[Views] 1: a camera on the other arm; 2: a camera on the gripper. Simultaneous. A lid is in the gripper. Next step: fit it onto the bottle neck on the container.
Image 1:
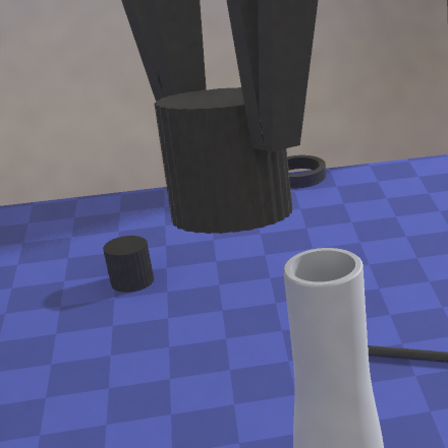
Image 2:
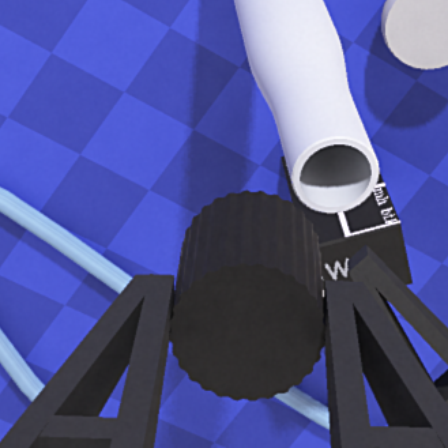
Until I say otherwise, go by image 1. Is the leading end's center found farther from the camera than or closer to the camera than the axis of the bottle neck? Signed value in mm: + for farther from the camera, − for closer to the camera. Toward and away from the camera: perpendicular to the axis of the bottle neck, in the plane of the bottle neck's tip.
5.8
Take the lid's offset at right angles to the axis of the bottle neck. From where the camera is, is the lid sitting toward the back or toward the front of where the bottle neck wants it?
back
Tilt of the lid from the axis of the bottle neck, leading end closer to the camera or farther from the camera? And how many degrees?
Closer, 10°
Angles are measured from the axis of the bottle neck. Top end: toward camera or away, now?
away
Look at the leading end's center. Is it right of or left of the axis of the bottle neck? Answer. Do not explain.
Left
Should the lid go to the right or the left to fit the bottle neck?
It should go to the right.
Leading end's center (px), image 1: (232, 215)
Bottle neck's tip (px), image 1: (323, 265)
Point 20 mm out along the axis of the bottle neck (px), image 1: (312, 142)
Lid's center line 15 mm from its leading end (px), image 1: (220, 117)
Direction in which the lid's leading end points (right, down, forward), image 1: [0.05, 0.93, 0.37]
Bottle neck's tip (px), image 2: (335, 176)
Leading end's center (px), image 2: (250, 253)
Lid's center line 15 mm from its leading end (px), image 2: (248, 319)
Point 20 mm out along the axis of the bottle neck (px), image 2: (366, 266)
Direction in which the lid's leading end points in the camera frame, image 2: [-0.01, -0.26, 0.97]
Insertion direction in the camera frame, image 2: [-0.14, -0.36, 0.92]
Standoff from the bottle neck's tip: 7.1 mm
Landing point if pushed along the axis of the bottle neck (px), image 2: (245, 221)
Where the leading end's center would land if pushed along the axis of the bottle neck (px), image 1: (238, 256)
